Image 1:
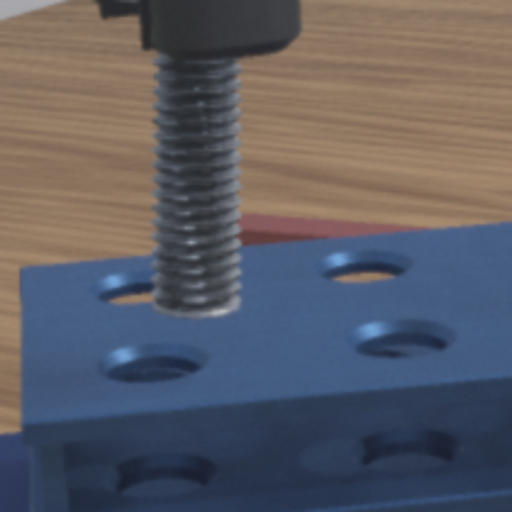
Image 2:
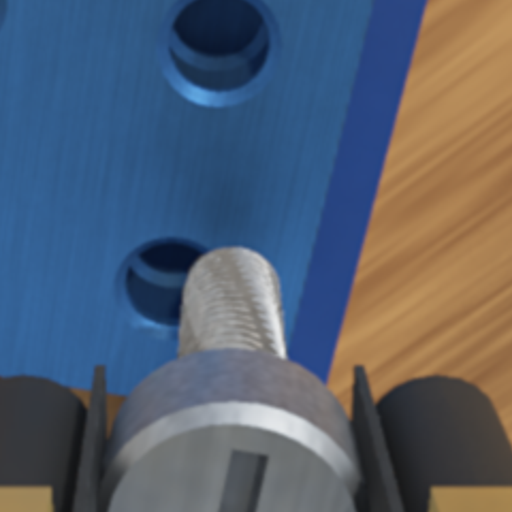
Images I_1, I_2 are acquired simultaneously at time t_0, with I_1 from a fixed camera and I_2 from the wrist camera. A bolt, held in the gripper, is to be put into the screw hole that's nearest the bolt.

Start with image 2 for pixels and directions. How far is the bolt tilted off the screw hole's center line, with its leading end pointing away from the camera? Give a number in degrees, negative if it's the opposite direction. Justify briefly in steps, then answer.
If it were straight, the bolt would be seen about 27° from end-on
It's seen about 22° from end-on
Its back end leans 27 - 22 = 5° towards the camera, so its leading end points away from the camera
So: 5

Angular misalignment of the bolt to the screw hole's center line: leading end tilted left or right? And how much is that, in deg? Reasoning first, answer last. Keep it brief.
Leading end at (231, 289)
30 mm back along its center line: (231, 402)
If it were straight, that would be at (241, 424)
The difference has a component of 9.5 px left
At about 9.97 px/mm, that's 9.5 / 9.97 = 1.0 mm
Its back end leans asin(1.0 / 30) = 2° that way, so its leading end points right
So: Right, 2 degrees

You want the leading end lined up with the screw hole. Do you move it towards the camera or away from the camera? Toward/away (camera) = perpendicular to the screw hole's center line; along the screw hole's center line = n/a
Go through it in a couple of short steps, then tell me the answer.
Image 2: leading end at (231, 289), screw hole at (171, 289)
Image 1: leading end at (196, 308), screw hole at (152, 362)
Let g be the gap along the axis, d the offset away from image 2's camera, and s the offset to the right in image 2
s ≈ 7.8 mm
In image 2 it looks -0.3 mm out along the axis: 0.45 g + 0.89 d - 0.05 s = -0.3
In image 1 it looks 6.5 mm out along the axis: 0.94 g - 0.08 d - 0.32 s = 6.5
Solving: g = 9.2 mm, d = -4.5 mm
So: Away

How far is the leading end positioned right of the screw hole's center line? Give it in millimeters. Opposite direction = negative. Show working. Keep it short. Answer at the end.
Leading end at (231, 289), screw hole at (171, 289)
Gap along the axis ≈ 9.2 mm
Pushed straight in, it lands at (229, 257)
Its miss has a component of 58.6 px right
Scale that way ≈ 7.53 px/mm
Offset = 58.6 / 7.53 = 7.8 mm
So: 7.8

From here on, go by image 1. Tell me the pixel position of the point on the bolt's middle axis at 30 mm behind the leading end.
(197, 82)

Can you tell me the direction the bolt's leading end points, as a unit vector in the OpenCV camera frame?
[-0.01, 0.99, 0.13]

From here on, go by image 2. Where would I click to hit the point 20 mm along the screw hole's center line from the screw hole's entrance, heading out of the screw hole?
(168, 366)

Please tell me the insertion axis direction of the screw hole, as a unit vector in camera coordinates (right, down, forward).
[0.00, -0.38, 0.93]

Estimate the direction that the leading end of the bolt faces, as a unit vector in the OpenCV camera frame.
[0.03, -0.30, 0.95]

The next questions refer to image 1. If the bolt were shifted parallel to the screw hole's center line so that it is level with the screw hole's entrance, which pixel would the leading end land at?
(200, 375)
